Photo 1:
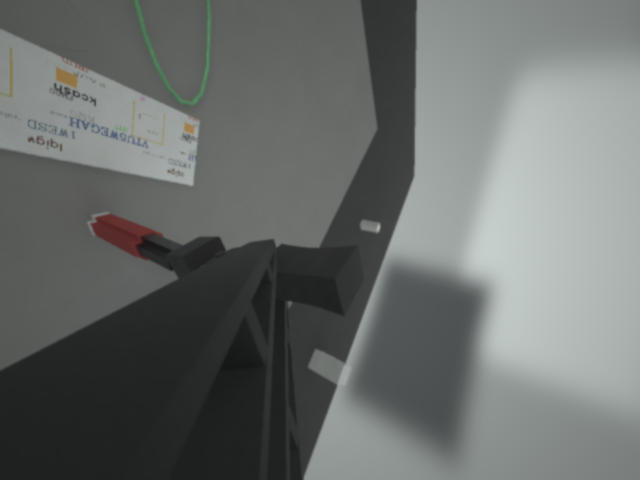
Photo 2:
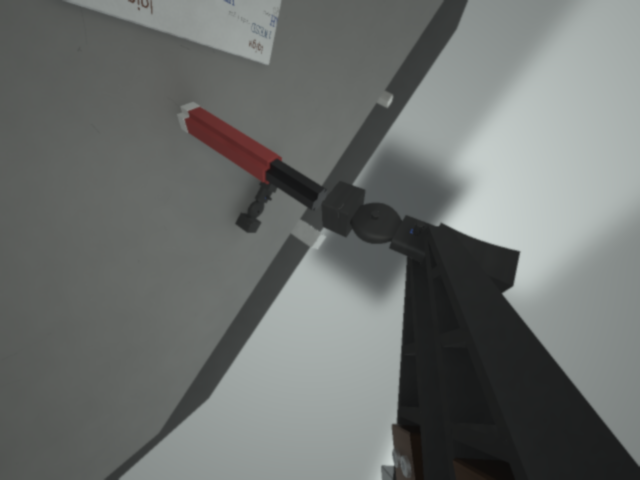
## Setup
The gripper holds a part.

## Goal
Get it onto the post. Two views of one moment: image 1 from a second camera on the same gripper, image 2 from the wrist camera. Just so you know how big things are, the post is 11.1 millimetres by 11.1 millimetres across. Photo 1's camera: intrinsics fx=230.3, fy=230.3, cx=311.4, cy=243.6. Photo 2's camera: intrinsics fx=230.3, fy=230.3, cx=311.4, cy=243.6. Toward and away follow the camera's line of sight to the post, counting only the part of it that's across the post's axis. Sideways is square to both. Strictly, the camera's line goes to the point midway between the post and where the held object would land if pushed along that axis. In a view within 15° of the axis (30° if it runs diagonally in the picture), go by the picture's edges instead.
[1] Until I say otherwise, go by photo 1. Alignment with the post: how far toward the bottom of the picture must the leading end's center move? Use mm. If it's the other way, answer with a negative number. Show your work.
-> Leading end at [193, 262], post at [182, 260]
Gap along the axis ≈ 5.3 mm
Pushed straight on, it lands at [186, 258]
Its miss has a component of 2.6 px toward the top of the picture
Scale that way ≈ 2.5 px/mm
Offset = 2.6 / 2.5 = 1.0 mm
=> 1.0
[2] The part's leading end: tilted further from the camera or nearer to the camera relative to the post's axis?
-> further
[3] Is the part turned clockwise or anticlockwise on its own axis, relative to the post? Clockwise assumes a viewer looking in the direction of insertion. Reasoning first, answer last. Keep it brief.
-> Across its leading end, its midline runs from [183, 244] to [202, 278]
Matched to the post, that would run from [186, 243] to [199, 279]
So it's rolled about 8° anticlockwise
=> anticlockwise
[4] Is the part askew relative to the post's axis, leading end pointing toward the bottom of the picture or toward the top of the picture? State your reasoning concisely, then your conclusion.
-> Leading end at [193, 262]
50 mm back along its center line: [289, 272]
If it were straight, that would be at [289, 304]
The difference has a component of 28.4 px toward the top of the picture
At about 3.44 px/mm, that's 28.4 / 3.44 = 8.3 mm
Its back end leans asin(8.3 / 50) = 10° that way, so its leading end points toward the bottom of the picture
=> down
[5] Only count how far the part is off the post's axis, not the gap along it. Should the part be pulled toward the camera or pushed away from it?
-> pulled
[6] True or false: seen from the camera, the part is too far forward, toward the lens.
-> False
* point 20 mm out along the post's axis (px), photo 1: [212, 273]
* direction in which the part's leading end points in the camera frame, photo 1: [-0.84, -0.02, 0.54]
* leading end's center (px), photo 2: [331, 204]
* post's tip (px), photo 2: [319, 200]
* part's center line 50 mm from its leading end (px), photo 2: [447, 251]
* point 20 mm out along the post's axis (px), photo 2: [357, 223]
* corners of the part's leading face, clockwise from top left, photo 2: [340, 179], [339, 205], [322, 228], [320, 203]
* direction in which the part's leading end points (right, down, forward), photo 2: [-0.84, -0.41, 0.36]
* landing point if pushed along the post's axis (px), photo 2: [321, 198]
